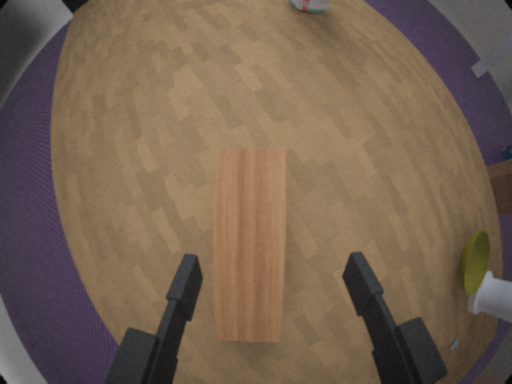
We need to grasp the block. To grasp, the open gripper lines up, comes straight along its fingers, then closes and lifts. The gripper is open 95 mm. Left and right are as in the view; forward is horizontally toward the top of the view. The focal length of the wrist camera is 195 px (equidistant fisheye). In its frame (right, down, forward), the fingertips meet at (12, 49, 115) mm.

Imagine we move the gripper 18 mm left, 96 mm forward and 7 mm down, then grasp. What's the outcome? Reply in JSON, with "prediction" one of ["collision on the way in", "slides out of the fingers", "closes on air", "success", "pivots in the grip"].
{"prediction": "closes on air"}
